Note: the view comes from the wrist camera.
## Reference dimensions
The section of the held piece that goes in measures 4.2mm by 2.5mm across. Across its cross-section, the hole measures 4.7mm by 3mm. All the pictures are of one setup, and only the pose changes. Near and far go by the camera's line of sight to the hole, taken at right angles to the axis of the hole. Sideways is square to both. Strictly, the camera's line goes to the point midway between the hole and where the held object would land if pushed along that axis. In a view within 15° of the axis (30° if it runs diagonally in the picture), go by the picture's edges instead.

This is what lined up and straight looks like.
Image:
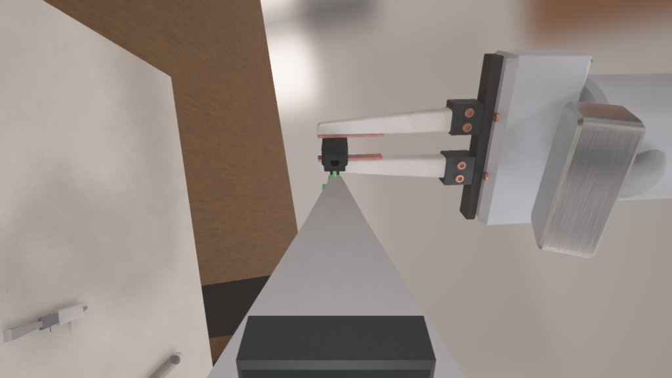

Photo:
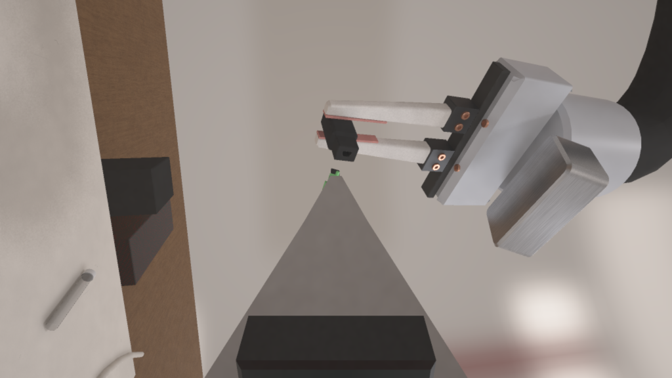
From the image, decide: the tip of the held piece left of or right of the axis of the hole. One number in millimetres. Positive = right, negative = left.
-7.9

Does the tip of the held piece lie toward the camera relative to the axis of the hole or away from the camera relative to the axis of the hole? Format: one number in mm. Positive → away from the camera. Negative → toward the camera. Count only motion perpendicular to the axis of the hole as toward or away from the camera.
-1.9
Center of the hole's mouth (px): [346, 154]

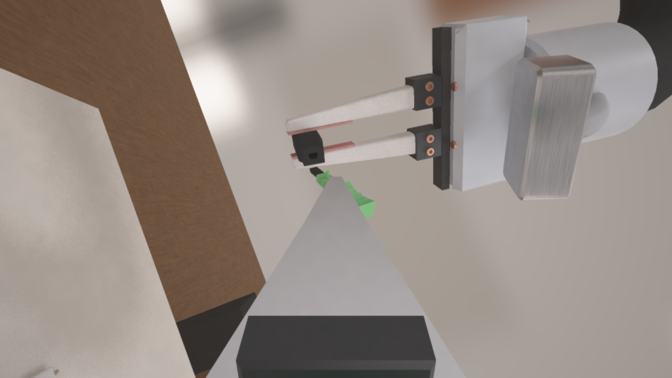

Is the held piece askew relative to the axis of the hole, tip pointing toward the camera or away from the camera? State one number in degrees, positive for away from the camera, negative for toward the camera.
-16

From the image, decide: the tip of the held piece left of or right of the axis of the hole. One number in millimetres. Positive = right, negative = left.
-2.9

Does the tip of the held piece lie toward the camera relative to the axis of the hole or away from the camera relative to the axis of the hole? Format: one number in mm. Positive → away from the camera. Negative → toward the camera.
1.2
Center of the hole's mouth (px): [313, 156]
